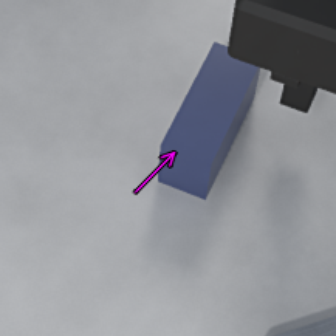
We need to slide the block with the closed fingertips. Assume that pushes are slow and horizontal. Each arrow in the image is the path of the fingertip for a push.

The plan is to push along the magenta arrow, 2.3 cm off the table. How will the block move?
It slides along with almost no turn.
